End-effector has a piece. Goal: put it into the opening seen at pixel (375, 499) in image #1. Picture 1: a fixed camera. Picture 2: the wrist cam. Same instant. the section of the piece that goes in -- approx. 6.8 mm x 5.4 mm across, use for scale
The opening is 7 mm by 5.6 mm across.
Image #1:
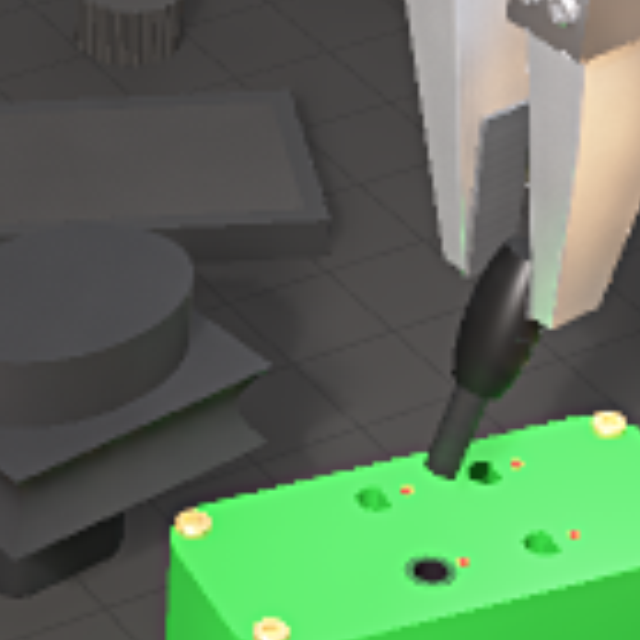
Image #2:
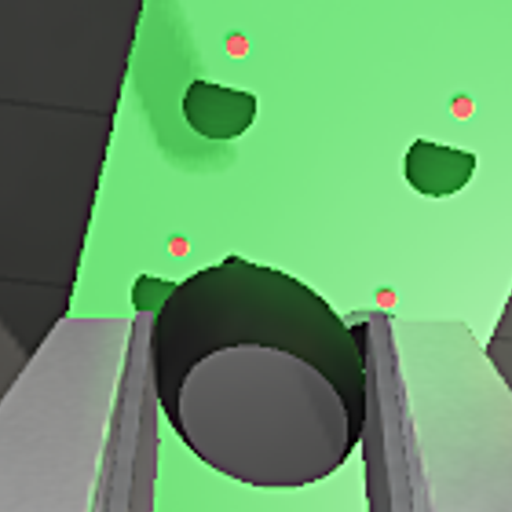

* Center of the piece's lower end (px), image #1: (441, 470)
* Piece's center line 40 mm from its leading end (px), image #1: (523, 272)
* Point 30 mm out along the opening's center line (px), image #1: (388, 362)
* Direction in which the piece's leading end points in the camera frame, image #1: [-0.31, 0.82, 0.49]
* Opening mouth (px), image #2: (164, 297)
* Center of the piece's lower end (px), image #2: (248, 284)
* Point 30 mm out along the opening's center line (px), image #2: (143, 479)
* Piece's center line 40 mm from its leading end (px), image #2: (262, 400)
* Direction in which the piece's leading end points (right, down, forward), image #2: [-0.04, -0.25, 0.97]
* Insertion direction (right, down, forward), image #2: [0.00, -0.57, 0.82]
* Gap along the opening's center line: 0.0088 m
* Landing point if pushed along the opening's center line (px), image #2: (249, 239)
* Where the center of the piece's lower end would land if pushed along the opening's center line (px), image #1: (436, 509)
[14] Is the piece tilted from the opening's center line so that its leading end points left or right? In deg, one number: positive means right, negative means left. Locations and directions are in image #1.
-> -15
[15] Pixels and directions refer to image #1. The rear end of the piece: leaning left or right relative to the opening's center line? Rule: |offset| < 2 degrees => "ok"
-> Right
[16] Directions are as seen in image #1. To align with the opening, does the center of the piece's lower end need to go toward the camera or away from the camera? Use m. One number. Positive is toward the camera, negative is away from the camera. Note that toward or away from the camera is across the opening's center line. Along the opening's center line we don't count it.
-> -0.0013
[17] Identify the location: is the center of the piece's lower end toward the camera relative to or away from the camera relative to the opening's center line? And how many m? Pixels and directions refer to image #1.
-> Toward, 0.0013 m
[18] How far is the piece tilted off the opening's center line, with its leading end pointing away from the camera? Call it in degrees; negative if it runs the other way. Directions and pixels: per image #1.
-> -13
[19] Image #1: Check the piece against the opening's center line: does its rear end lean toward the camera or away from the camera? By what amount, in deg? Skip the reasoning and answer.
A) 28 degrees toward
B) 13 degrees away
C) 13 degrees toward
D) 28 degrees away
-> B
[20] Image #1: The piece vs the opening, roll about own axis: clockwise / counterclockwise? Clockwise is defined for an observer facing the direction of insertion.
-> Clockwise
